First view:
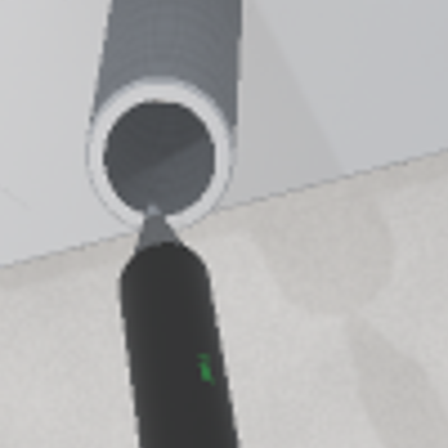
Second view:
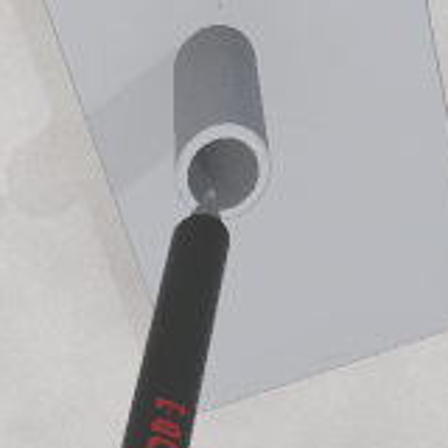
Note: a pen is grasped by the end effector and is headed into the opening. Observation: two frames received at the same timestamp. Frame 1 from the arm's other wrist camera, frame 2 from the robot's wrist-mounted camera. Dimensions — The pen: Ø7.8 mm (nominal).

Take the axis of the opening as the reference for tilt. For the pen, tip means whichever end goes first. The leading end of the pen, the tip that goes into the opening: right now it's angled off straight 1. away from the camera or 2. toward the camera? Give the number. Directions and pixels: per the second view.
2
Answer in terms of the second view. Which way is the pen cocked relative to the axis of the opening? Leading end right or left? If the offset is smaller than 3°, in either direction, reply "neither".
Right
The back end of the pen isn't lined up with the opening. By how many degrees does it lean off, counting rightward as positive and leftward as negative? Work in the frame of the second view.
-9°
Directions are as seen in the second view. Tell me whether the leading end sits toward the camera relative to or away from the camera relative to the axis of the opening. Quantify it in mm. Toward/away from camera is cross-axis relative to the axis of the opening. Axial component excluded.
0 mm
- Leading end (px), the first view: (152, 208)
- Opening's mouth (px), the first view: (159, 159)
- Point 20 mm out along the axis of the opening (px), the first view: (149, 251)
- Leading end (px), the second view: (211, 191)
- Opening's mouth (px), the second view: (222, 174)
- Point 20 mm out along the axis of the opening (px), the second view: (227, 233)
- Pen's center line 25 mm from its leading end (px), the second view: (188, 297)
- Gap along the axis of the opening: 7 mm
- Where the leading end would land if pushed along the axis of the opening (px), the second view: (210, 173)
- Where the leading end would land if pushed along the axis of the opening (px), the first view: (155, 179)
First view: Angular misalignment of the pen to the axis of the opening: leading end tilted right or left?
Left
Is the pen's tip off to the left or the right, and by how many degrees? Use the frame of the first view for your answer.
The left, 8°
